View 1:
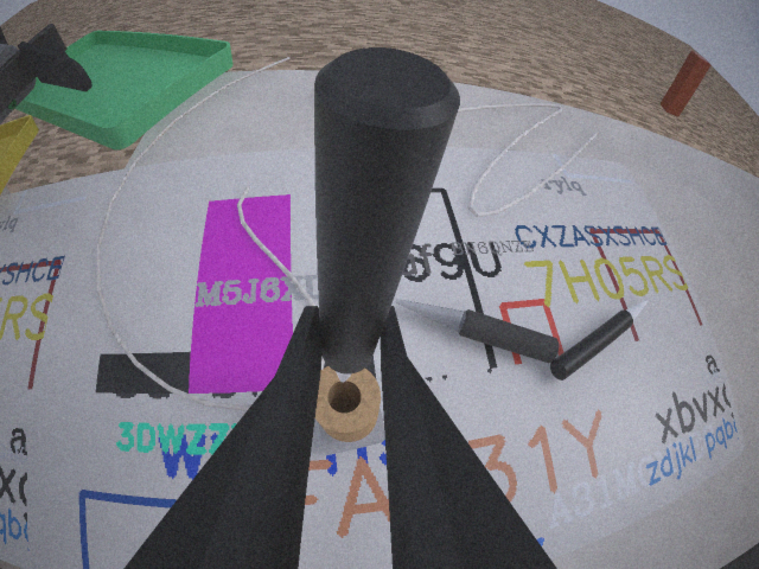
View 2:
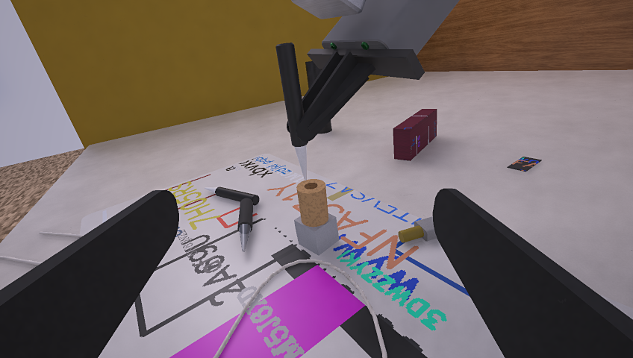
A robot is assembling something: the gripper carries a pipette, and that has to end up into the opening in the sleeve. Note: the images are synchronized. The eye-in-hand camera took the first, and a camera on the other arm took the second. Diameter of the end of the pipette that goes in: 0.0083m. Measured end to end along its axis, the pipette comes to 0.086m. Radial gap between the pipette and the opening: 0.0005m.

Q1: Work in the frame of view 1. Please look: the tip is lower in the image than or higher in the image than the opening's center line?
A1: Higher
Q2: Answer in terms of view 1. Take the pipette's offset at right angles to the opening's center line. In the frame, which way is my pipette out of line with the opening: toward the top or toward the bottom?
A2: top
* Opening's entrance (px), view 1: (344, 396)
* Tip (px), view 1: (342, 379)
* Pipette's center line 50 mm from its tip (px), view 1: (355, 296)
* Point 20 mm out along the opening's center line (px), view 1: (340, 378)
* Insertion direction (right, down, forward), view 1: [-0.01, 0.48, 0.88]
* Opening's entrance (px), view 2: (311, 185)
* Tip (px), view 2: (305, 179)
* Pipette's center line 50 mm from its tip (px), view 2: (294, 106)
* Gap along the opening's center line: 6 mm
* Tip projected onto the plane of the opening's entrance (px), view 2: (306, 187)
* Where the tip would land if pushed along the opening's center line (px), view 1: (344, 384)
